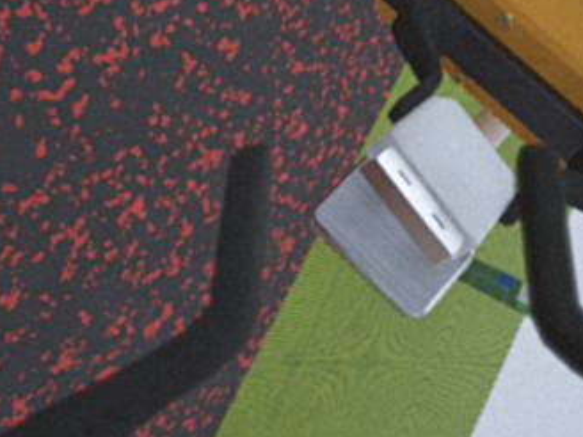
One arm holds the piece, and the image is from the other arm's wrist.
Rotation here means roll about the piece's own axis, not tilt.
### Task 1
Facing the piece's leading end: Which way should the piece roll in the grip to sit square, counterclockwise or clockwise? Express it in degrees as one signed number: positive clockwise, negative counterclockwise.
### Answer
-12
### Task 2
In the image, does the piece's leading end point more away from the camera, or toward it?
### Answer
toward
